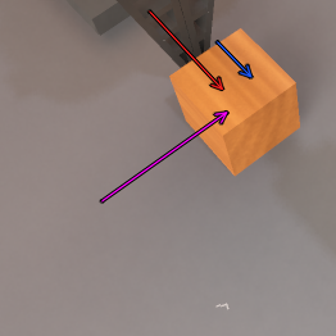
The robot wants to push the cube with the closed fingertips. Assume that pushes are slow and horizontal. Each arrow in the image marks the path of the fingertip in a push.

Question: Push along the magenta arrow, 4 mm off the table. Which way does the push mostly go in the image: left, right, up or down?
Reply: right

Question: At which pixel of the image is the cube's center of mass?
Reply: [237, 102]

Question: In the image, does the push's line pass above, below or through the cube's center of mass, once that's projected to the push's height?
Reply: Above it

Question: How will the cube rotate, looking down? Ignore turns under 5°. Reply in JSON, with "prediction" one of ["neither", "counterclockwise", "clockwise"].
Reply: {"prediction": "clockwise"}
